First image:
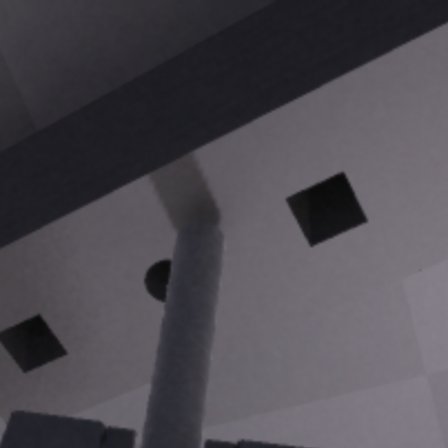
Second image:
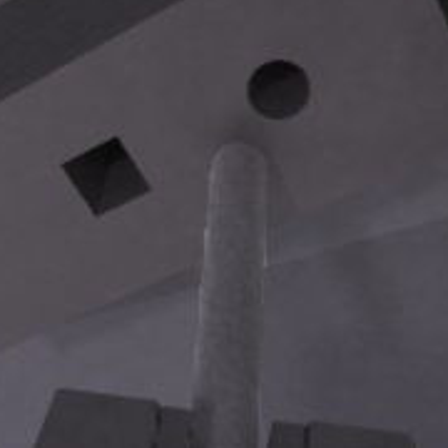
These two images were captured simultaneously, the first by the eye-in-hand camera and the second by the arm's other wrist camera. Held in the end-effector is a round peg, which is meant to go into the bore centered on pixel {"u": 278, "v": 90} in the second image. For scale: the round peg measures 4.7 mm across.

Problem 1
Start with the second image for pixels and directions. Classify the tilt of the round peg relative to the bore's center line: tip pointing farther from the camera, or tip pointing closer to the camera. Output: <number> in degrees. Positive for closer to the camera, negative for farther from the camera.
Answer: 0
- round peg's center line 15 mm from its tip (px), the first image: (186, 335)
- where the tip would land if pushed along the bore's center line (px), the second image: (241, 154)
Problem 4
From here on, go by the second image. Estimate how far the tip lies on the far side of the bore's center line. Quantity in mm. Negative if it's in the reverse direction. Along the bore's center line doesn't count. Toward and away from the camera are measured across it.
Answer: 6
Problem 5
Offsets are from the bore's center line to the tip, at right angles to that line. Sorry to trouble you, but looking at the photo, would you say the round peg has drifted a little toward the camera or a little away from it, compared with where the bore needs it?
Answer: away
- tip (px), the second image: (239, 168)
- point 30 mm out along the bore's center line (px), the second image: (259, 312)
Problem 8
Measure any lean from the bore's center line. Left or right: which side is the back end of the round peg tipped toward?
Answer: Right
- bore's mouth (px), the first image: (169, 281)
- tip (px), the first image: (200, 243)
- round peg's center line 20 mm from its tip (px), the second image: (230, 314)
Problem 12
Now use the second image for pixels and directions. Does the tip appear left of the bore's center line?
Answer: yes
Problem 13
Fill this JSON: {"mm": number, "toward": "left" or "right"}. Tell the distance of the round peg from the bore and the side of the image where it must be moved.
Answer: {"mm": 3, "toward": "right"}
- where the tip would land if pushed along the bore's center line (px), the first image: (201, 230)
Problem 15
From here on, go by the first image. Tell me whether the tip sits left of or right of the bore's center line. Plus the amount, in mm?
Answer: 3 mm right
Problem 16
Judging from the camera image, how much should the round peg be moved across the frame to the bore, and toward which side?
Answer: 3 mm toward the left
